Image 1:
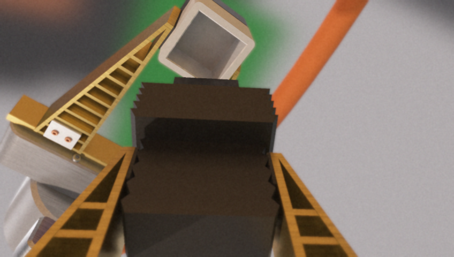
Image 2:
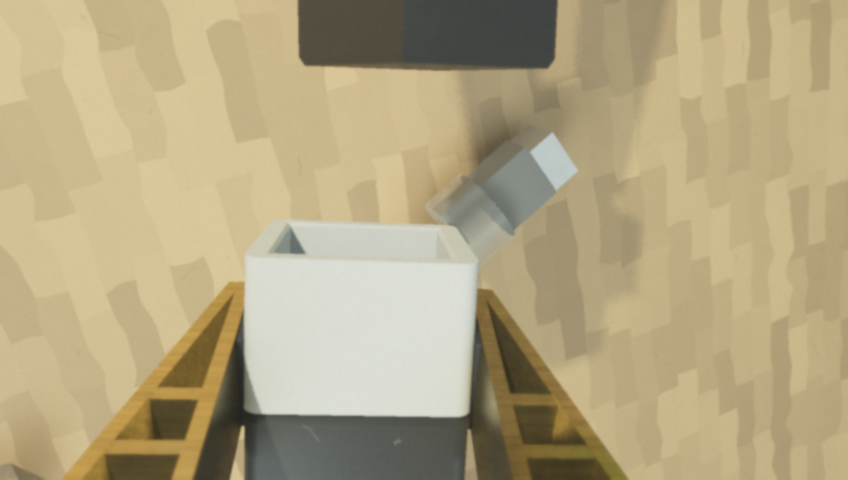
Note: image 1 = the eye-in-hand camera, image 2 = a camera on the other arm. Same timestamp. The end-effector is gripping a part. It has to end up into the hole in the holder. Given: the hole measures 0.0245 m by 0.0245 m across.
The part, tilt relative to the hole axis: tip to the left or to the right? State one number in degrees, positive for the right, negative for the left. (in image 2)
2

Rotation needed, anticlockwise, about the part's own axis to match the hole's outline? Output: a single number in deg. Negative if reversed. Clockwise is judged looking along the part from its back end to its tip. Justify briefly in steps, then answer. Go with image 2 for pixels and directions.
Across its tip, its midline runs from (349, 64) to (488, 70)
Matched to the hole, that would run from (336, 65) to (509, 69)
So it's rolled about 33° anticlockwise
Final answer: -33

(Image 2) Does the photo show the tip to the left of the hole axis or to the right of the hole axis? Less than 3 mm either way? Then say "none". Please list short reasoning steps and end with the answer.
Tip at (423, 67), hole at (364, 238)
Gap along the axis ≈ 25.1 mm
Pushed straight in, it lands at (414, 256)
Its miss has a component of 51.2 px to the right
Scale that way ≈ 6.97 px/mm
Offset = 51.2 / 6.97 = 7.3 mm
Final answer: right

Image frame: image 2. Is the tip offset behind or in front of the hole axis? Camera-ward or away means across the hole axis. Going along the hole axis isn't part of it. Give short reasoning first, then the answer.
Image 2: tip at (423, 67), hole at (364, 238)
Image 1: tip at (205, 105), hole at (206, 51)
Let g be the gap along the axis, d the offset away from image 2's camera, and s the offset to the right in image 2
s ≈ 7.3 mm
In image 2 it looks 22.6 mm out along the axis: 0.98 g + 0.18 d - 0.01 s = 22.6
In image 1 it looks 20.7 mm out along the axis: 0.32 g - 0.72 d + 0.62 s = 20.7
Solving: g = 25.2 mm, d = -11.3 mm
Final answer: in front

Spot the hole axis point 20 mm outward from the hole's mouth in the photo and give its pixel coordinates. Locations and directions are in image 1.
(207, 68)

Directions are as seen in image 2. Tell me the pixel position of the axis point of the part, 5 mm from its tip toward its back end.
(424, 27)

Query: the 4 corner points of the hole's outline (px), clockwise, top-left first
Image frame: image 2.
(290, 222), (437, 228), (453, 258), (271, 252)

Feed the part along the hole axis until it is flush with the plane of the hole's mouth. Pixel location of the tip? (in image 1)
(204, 80)

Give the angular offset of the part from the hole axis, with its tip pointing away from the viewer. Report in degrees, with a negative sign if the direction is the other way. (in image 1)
1
